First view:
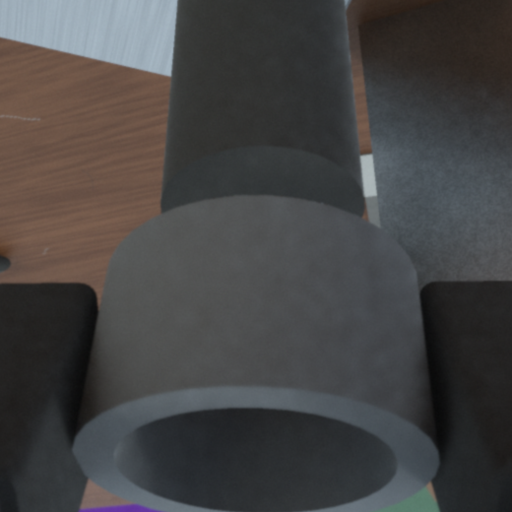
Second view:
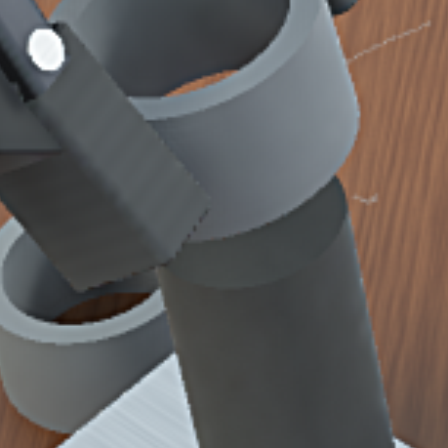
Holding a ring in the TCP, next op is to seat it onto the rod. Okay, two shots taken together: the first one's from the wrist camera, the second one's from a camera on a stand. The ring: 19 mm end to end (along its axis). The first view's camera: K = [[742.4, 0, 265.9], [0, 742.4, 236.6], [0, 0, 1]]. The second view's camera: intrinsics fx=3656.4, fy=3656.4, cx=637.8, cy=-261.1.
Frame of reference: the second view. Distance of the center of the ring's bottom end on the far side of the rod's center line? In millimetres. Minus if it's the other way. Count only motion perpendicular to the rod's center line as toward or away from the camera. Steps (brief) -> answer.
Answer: The second view: leading end at (222, 143), rod at (247, 216)
The first view: leading end at (261, 294), rod at (262, 211)
Let g be the gap along the axis, d the offset away from the second view's camera, and s the offset to the right in the second view
s ≈ -1.0 mm
In the second view it looks 8.8 mm out along the axis: 0.74 g + 0.67 d = 8.8
In the first view it looks 8.7 mm out along the axis: 0.82 g - 0.34 d + 0.46 s = 8.7
Solving: g = 11.4 mm, d = 0.5 mm
Answer: 0.5

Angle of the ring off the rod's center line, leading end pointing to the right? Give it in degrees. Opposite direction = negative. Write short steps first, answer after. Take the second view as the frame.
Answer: Leading end at (222, 143)
10 mm back along its center line: (199, 78)
If it were straight, that would be at (207, 77)
The difference has a component of 7.9 px to the left
At about 8.95 px/mm, that's 7.9 / 8.95 = 0.9 mm
Its rear end leans asin(0.9 / 10) = 5° that way, so its leading end points to the right
Answer: 5

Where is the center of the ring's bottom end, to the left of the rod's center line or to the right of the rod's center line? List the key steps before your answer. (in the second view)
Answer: Leading end at (222, 143), rod at (247, 216)
Gap along the axis ≈ 11.4 mm
Pushed straight on, it lands at (238, 216)
Its miss has a component of 8.7 px to the left
Scale that way ≈ 8.69 px/mm
Offset = 8.7 / 8.69 = 1.0 mm
Answer: left

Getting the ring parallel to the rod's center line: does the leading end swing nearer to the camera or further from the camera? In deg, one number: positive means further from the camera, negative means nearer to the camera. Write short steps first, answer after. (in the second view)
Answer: If it were straight, the ring would be seen about 49° from end-on
It's seen about 51° from end-on
Its rear end leans 51 - 49 = 2° further from the camera, so its leading end points nearer to the camera
Answer: 2

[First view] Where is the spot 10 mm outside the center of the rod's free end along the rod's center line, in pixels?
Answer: (263, 288)

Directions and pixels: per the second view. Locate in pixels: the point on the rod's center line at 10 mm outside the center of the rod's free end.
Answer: (233, 153)

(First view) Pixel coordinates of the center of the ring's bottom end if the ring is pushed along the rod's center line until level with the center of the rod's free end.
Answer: (261, 206)

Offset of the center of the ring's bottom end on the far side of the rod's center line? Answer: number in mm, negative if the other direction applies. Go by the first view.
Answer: -1.1

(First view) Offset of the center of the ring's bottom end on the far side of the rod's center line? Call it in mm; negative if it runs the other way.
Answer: -1.1
